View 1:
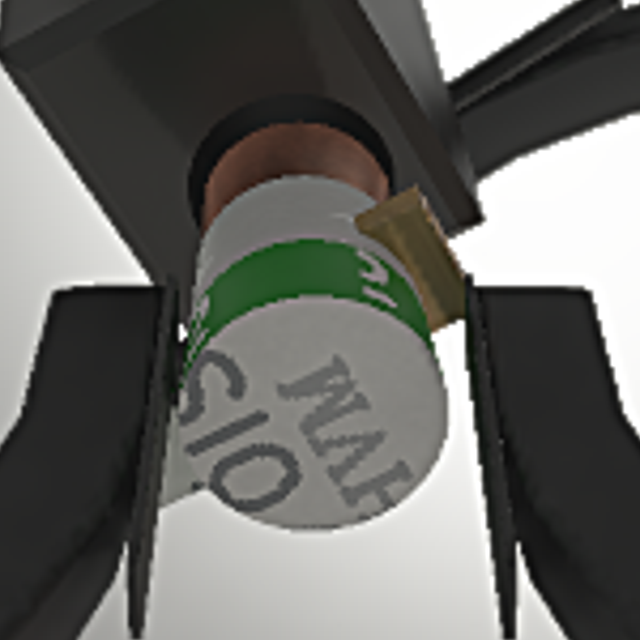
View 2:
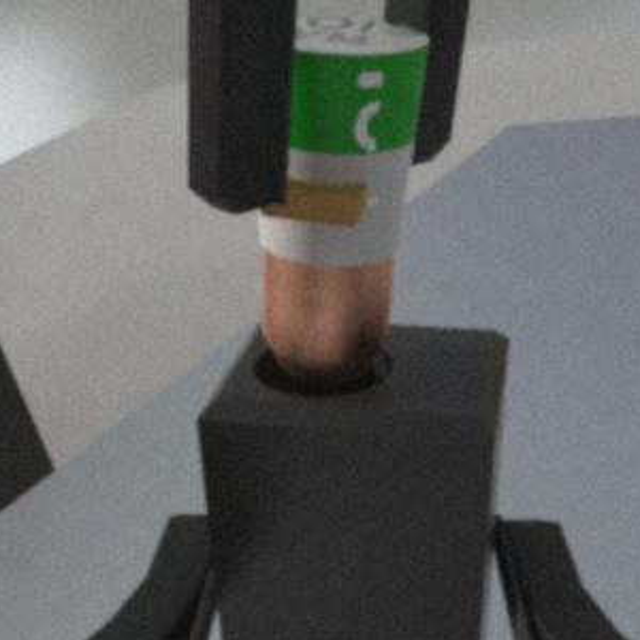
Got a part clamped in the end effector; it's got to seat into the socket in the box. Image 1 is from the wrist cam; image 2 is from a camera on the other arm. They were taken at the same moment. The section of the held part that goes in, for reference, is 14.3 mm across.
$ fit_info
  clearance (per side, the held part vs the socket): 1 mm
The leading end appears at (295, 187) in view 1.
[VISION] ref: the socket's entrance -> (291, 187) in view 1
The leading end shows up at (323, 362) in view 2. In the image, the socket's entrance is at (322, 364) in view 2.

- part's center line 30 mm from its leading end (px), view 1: (311, 377)
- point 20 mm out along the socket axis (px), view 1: (308, 324)
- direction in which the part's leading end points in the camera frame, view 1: [-0.01, -0.44, 0.90]
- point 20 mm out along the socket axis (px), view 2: (317, 193)
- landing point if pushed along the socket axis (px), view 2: (323, 366)
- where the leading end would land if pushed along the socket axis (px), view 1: (295, 183)

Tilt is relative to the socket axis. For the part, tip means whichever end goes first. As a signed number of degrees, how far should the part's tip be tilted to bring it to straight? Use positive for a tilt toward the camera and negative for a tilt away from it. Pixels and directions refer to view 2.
+2°

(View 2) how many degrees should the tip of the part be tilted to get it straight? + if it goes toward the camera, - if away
+2°

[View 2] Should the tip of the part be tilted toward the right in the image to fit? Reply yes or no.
yes

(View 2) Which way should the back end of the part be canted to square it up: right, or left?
It should be canted left.

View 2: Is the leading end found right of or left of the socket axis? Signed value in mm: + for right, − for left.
0.1

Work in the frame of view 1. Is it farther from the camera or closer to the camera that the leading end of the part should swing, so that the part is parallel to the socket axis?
closer
